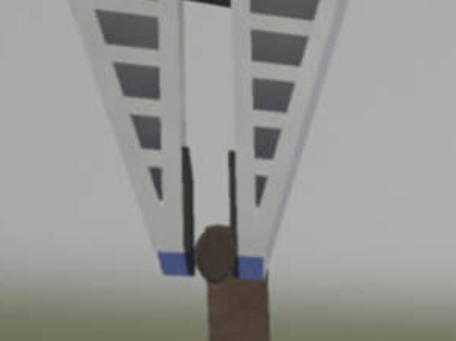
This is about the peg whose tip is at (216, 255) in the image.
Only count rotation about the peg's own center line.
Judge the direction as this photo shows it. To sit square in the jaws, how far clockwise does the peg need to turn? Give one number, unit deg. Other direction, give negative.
-11

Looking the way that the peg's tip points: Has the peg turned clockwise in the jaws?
no

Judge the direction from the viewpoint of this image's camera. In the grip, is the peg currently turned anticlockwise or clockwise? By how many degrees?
clockwise, 11°

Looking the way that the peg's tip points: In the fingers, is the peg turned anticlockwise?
yes
